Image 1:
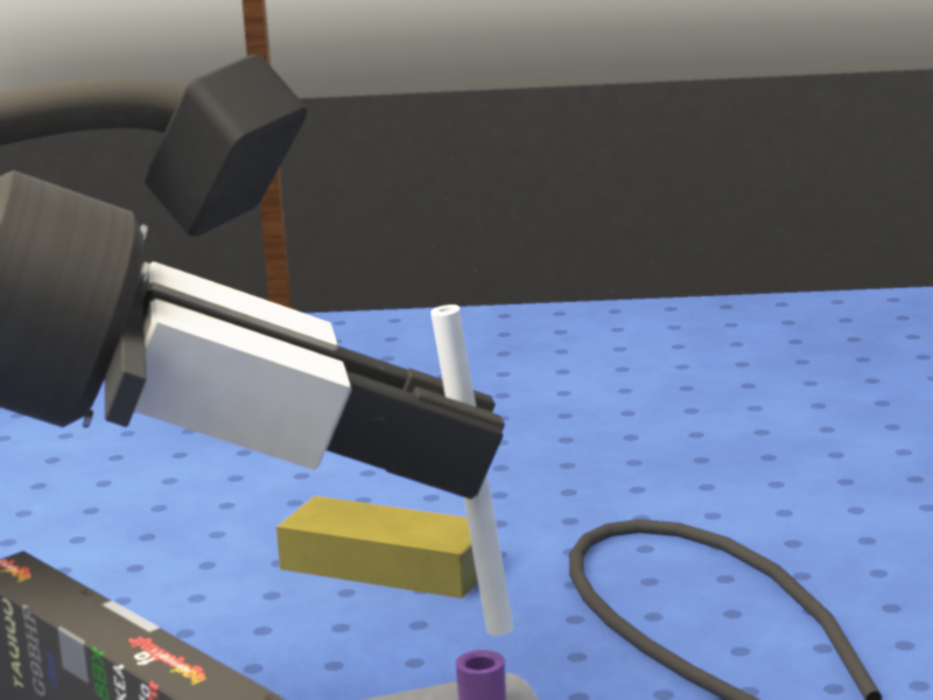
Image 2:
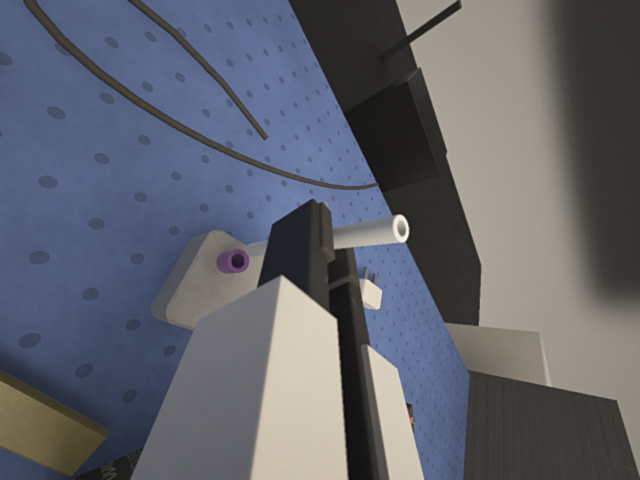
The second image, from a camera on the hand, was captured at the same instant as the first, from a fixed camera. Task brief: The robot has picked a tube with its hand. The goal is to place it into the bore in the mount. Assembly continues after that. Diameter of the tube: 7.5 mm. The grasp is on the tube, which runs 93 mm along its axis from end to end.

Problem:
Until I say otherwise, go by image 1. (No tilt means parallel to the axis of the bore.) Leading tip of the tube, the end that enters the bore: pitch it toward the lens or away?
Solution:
Away

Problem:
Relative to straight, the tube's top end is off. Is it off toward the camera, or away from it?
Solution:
away
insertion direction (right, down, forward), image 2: [-0.73, 0.13, 0.67]

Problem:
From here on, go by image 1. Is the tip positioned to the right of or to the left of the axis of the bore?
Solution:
right

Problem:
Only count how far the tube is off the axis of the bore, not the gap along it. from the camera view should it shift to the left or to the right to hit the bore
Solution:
to the left
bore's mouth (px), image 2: (238, 260)
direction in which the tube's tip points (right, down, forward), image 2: [-0.65, 0.10, 0.75]
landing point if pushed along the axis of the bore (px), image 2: (243, 251)
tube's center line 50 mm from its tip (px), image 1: (471, 460)

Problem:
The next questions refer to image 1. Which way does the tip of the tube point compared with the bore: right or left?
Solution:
Right
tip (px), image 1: (500, 629)
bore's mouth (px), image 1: (480, 661)
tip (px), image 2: (251, 250)
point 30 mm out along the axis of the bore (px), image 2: (270, 256)

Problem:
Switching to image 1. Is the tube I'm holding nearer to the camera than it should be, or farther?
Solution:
It's farther than it should be.

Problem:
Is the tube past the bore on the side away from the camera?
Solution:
Yes
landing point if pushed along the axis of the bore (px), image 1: (501, 657)
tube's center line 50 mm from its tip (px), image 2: (305, 242)
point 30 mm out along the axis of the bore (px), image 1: (474, 563)

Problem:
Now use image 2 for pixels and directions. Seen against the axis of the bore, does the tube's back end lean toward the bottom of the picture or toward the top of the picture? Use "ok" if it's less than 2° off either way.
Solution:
ok

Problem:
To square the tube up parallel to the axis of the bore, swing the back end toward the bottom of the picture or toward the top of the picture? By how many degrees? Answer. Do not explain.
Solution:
up, 1°
